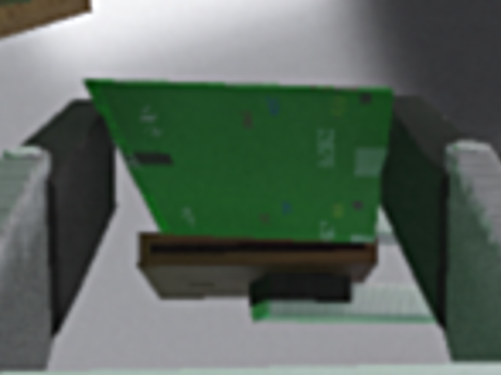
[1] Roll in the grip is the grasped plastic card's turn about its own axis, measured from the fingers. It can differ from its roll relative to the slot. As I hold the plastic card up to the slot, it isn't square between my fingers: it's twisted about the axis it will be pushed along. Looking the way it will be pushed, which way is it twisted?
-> Clockwise
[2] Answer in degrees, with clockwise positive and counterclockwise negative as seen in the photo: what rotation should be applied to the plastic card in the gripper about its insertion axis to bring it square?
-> -5°
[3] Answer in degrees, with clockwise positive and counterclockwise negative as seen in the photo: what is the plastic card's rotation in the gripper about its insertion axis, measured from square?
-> +5°
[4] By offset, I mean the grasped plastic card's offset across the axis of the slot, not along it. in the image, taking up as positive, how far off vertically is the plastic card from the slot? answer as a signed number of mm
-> +1 mm
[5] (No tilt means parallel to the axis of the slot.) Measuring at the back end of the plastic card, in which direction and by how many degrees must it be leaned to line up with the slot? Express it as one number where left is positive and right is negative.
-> -4°
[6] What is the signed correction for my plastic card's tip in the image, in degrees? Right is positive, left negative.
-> -4°
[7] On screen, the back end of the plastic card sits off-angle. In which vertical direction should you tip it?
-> Down
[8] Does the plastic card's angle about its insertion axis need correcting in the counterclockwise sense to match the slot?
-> Yes.
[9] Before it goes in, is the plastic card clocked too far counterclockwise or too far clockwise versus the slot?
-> clockwise
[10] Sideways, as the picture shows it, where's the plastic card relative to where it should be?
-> Too far right
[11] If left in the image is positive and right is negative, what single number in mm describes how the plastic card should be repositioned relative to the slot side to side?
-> +2 mm
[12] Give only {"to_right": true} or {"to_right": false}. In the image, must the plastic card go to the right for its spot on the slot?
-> {"to_right": false}
